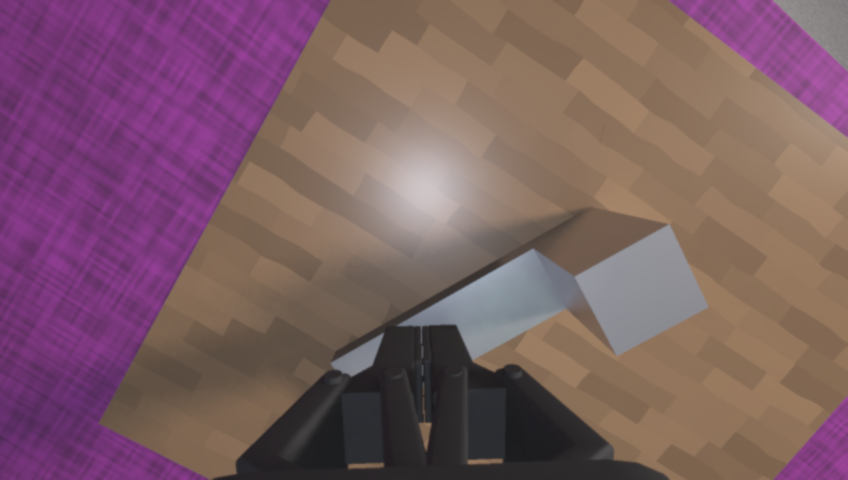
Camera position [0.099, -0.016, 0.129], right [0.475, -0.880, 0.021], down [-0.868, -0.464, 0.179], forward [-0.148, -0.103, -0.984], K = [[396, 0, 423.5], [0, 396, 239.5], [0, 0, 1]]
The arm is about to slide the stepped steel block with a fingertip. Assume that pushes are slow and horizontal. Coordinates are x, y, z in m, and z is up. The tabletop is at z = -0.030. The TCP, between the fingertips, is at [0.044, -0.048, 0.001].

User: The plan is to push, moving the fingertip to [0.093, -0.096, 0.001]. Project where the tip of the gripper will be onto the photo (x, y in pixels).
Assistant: [612, 295]

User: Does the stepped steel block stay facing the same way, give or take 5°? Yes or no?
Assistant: Yes

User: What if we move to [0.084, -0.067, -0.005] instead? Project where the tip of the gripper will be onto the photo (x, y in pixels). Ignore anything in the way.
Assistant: [523, 275]
